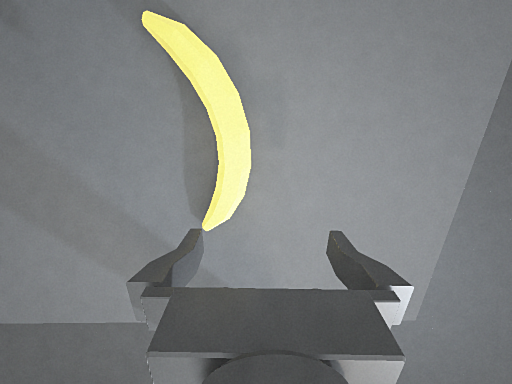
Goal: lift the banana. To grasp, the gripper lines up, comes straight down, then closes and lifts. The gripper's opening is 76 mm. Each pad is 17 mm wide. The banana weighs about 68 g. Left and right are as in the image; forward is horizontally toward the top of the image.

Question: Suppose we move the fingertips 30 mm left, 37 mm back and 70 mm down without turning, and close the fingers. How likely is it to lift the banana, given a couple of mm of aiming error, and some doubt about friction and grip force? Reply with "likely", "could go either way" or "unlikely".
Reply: unlikely

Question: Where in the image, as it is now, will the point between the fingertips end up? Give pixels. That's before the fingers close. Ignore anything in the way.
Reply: (231, 230)

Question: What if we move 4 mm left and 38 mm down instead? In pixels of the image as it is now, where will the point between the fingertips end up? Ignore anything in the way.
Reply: (258, 212)

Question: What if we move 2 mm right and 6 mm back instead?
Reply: (268, 249)

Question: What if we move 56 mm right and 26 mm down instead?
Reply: (342, 220)

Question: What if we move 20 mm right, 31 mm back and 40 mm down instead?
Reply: (287, 244)

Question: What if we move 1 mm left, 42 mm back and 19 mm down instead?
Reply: (262, 272)

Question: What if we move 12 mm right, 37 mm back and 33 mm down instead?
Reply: (278, 255)

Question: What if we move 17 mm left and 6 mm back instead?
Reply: (238, 249)

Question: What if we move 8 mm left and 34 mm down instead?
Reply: (253, 214)
